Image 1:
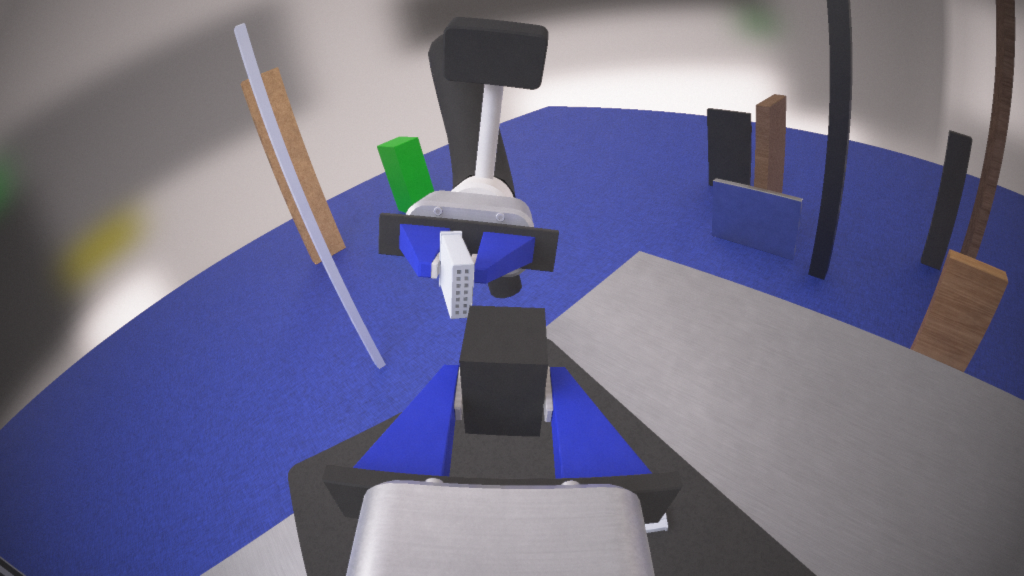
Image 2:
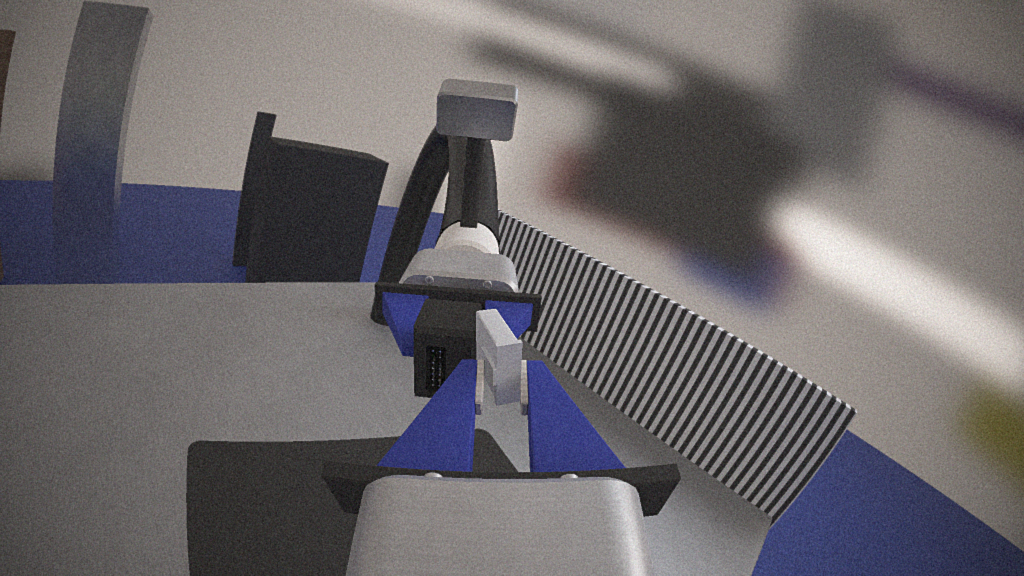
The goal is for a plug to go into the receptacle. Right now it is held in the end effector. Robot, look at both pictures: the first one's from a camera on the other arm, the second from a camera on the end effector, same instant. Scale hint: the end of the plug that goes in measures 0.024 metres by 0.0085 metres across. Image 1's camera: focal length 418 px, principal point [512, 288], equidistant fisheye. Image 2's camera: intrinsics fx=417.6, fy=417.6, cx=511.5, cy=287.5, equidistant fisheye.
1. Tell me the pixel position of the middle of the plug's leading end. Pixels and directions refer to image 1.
[462, 292]
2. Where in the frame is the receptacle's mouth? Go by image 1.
[515, 344]
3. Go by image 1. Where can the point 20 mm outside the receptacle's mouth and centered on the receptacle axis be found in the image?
[516, 314]
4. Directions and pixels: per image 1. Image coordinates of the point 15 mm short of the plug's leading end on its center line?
[455, 273]
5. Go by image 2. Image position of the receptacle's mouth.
[435, 370]
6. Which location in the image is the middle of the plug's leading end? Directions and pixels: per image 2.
[486, 335]
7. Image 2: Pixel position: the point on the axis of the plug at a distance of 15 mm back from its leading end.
[497, 355]
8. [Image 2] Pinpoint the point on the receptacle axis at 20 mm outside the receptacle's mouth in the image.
[428, 397]
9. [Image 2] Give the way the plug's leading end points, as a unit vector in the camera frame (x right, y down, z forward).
[-0.33, -0.39, 0.86]
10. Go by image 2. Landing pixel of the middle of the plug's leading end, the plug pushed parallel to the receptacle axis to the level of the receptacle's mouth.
[486, 331]
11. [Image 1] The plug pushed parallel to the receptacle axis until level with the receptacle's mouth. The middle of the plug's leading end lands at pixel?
[460, 298]
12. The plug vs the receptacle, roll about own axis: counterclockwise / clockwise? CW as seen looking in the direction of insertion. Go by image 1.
counterclockwise
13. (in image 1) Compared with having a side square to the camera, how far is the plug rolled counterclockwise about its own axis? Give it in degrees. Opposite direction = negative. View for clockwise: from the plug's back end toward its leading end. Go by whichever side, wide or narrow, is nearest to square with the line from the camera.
19
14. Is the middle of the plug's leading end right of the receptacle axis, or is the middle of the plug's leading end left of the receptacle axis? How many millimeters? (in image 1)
22.8 mm left
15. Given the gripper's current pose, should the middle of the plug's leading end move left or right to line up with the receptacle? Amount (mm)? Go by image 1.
22.8 mm right
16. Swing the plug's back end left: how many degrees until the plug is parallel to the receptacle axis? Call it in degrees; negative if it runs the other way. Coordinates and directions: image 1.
-18
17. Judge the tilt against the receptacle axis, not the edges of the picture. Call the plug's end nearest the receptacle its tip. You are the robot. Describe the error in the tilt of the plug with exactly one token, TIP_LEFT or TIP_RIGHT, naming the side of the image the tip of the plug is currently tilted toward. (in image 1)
TIP_RIGHT
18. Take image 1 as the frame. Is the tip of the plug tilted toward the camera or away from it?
toward
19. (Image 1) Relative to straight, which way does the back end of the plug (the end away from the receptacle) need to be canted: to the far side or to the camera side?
Camera side
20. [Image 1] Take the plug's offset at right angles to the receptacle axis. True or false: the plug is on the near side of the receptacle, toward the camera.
True
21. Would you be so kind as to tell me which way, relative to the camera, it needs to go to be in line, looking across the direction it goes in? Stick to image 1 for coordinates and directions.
Away from the camera
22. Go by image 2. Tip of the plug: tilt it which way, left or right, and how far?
18° to the right
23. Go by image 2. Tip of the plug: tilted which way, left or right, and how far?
18° to the left
